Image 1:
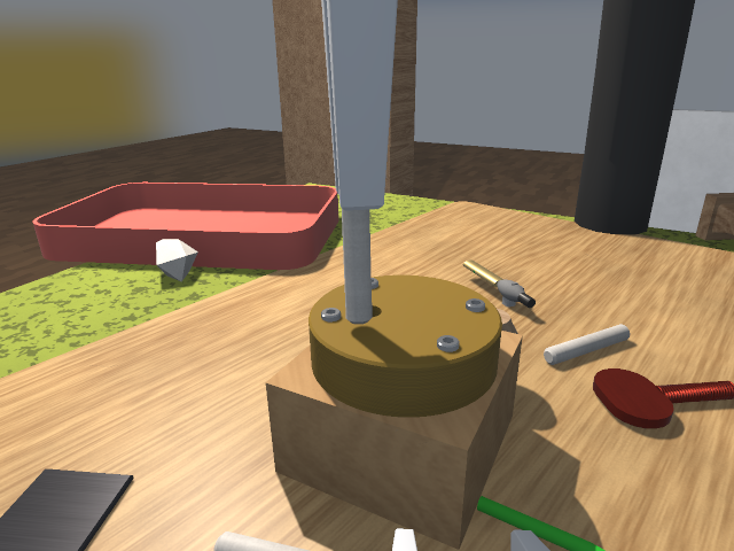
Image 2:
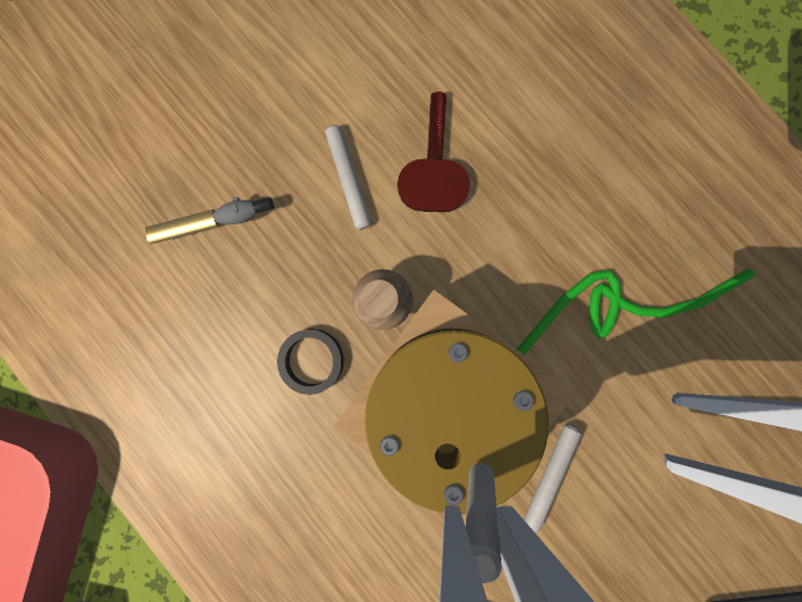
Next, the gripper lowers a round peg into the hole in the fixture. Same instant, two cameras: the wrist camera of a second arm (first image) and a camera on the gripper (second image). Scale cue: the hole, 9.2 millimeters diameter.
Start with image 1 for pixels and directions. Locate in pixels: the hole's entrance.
[368, 311]

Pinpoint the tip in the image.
[359, 321]

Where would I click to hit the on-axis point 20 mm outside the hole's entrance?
[367, 257]

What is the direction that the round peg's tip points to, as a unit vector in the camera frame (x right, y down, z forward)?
[0.03, 0.96, 0.28]

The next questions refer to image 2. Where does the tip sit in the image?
[481, 473]

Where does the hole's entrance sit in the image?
[447, 456]

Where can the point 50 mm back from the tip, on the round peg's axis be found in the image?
[482, 560]

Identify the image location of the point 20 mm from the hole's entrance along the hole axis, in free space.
[451, 480]

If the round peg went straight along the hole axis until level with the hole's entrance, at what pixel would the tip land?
[480, 470]

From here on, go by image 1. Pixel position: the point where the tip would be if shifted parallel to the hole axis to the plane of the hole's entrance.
[359, 328]

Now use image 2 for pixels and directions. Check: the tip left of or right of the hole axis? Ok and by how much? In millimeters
right, 10.2 mm

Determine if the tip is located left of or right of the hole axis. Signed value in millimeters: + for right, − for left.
+10.2

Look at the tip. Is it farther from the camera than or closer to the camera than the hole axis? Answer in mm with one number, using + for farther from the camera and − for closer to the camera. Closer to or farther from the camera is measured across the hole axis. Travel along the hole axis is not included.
+7.2

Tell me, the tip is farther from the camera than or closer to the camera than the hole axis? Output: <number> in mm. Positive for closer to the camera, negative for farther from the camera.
-7.2

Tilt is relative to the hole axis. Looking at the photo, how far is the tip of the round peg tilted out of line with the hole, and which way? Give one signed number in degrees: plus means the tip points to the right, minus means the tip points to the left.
7°

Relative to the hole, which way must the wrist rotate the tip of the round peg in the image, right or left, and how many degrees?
Left, 7 degrees

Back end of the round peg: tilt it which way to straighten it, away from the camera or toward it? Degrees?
Away from the camera, 2°

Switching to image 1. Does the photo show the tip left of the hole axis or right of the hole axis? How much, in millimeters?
left, 3.1 mm

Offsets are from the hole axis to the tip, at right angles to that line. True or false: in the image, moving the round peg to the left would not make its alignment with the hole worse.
False
